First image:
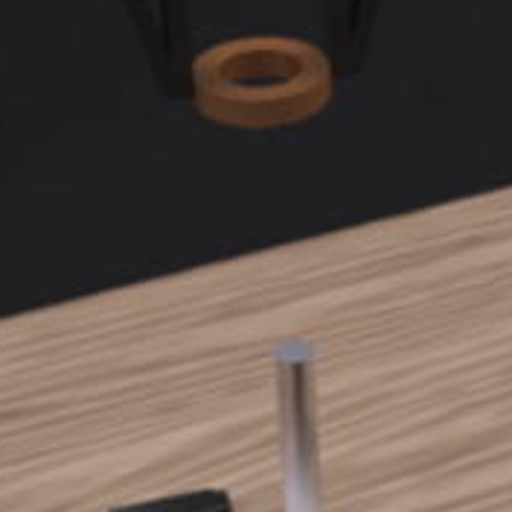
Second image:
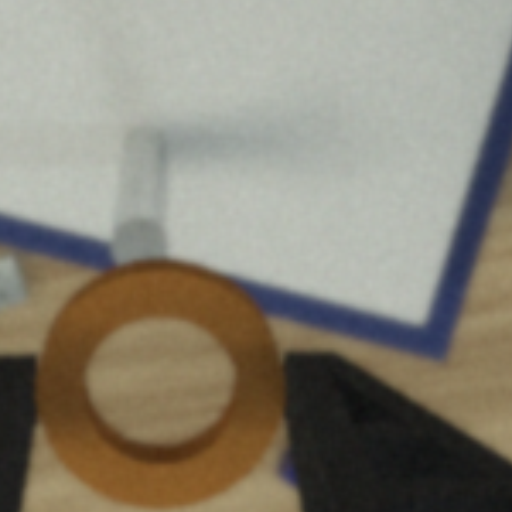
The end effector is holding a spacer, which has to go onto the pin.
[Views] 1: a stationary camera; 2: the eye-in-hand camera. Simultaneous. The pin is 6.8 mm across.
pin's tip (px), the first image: [293, 351]
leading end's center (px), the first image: [262, 95]
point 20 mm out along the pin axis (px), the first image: [287, 250]
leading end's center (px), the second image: [160, 373]
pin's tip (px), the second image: [139, 245]
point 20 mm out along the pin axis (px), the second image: [137, 293]
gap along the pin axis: 49.8 mm
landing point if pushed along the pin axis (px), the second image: [160, 231]
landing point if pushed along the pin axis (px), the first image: [280, 359]
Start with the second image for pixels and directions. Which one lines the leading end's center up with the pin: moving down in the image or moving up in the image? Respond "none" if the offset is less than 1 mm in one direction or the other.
down
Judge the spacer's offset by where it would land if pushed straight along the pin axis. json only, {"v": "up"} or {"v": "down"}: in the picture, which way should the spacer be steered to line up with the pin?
{"v": "down"}
